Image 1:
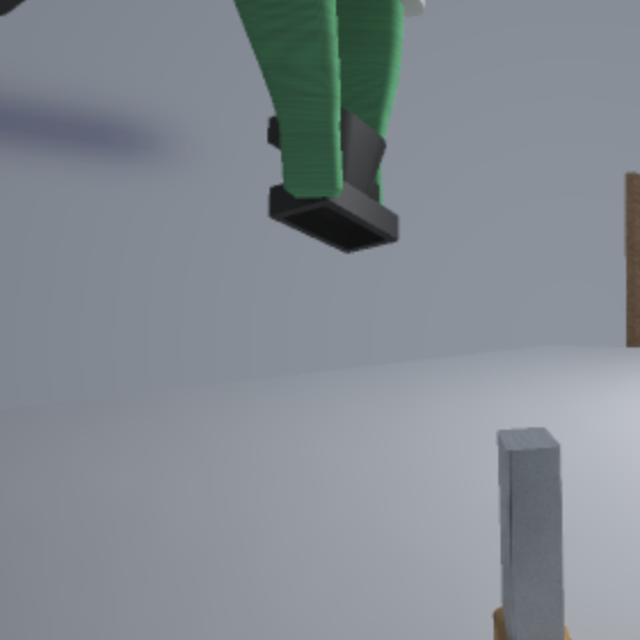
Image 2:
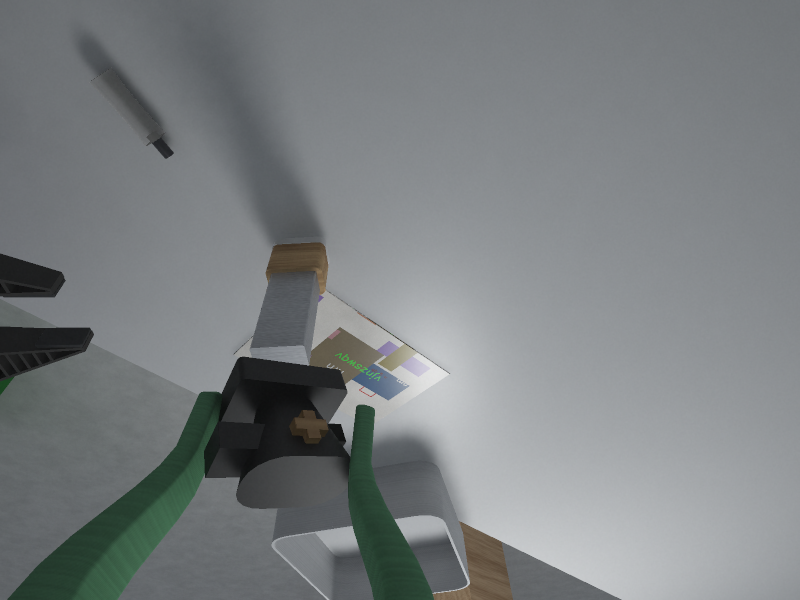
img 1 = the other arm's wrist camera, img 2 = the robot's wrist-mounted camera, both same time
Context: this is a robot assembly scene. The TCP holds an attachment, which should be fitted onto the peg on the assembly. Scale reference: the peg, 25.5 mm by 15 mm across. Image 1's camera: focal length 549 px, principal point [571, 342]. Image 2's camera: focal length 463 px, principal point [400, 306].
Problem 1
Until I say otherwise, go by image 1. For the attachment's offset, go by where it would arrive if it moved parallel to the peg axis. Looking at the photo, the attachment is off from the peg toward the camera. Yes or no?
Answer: No
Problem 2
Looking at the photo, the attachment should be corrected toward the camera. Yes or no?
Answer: Yes
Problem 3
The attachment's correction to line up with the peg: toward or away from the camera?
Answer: Toward
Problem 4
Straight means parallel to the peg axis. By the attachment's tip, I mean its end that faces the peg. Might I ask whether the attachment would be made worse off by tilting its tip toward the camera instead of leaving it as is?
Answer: Yes
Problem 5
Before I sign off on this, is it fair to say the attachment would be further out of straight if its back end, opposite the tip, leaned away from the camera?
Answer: Yes
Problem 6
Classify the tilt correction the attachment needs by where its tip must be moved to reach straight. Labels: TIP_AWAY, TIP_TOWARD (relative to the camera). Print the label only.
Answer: TIP_AWAY
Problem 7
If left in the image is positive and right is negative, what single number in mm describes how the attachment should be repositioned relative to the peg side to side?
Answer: -52 mm
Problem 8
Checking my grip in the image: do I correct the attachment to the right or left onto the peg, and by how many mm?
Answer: Right, 52 mm
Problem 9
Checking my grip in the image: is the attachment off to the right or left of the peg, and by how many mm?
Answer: Left, 52 mm
